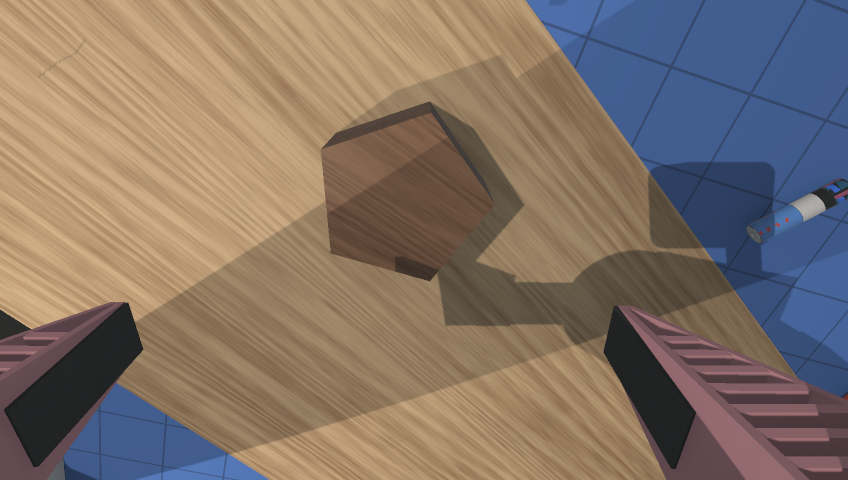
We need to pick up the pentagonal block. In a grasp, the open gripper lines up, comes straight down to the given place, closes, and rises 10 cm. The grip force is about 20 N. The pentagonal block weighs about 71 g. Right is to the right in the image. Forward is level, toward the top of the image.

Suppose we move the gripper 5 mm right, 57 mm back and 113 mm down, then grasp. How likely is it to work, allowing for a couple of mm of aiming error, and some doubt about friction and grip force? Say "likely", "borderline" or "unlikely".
unlikely
